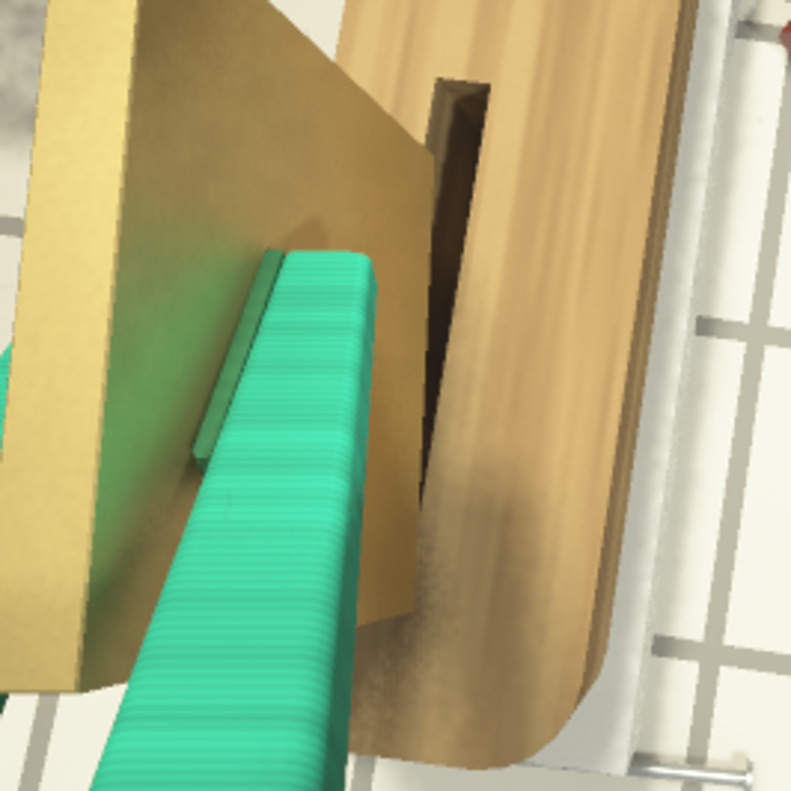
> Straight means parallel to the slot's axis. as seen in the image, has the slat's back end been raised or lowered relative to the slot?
it's been raised.
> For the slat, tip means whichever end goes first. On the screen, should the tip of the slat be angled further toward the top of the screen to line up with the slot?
Yes
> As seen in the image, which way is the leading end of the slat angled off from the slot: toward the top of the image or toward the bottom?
bottom
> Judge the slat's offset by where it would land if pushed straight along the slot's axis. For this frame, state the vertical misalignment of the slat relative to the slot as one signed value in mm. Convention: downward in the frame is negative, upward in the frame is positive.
-11.4 mm
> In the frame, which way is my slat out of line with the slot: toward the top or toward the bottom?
bottom
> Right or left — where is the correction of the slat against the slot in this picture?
Right
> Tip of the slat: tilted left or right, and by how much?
Right by 3°
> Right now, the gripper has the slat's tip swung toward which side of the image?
Right
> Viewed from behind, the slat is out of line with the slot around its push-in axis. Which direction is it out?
Counterclockwise
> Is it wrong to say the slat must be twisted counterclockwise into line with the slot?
Yes
